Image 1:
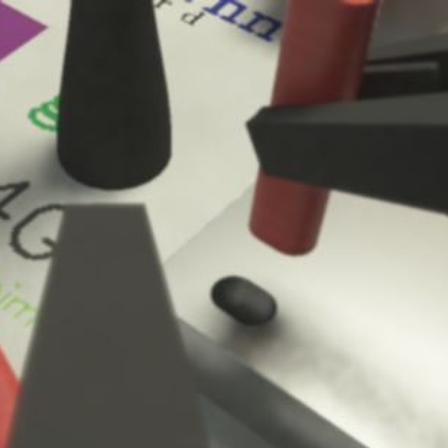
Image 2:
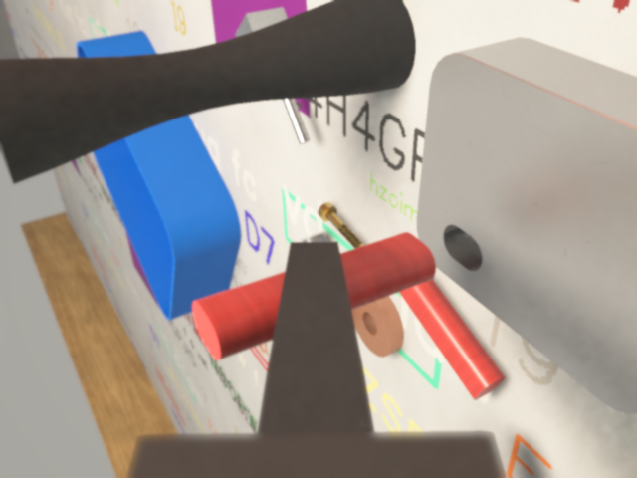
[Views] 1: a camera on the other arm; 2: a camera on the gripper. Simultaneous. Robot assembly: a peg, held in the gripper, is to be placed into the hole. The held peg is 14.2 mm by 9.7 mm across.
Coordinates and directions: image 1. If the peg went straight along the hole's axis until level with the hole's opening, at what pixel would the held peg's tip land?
(271, 289)
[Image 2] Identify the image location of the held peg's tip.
(416, 256)
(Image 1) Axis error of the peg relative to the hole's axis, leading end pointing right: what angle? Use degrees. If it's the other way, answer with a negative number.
-1
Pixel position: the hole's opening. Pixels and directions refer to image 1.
(243, 300)
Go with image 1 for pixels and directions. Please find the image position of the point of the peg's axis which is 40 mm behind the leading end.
(321, 56)
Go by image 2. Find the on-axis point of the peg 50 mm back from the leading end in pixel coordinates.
(222, 324)
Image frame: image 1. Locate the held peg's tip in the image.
(282, 232)
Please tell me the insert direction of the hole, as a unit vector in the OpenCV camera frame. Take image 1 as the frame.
[0.02, 0.59, 0.81]
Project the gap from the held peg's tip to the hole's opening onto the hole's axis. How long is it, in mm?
18 mm
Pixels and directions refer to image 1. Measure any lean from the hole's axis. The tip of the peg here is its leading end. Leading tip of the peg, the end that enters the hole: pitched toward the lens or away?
Toward the lens
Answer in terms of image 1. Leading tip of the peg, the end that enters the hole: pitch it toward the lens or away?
Away
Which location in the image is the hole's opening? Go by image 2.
(462, 247)
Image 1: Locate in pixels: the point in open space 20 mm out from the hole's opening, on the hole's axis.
(253, 234)
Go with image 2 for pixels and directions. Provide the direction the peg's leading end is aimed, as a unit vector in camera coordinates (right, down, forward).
[0.86, -0.27, 0.44]
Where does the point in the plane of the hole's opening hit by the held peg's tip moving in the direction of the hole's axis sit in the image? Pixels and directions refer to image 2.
(472, 233)
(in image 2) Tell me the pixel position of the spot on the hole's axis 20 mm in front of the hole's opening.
(399, 273)
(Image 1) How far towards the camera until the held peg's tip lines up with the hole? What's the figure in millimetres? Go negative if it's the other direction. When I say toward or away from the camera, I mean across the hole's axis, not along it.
4
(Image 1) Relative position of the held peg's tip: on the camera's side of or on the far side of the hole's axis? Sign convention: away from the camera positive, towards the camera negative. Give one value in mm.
4
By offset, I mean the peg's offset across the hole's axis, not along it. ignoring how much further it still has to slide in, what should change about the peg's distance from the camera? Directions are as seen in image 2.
make it farther
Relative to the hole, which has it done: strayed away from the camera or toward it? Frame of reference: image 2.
toward
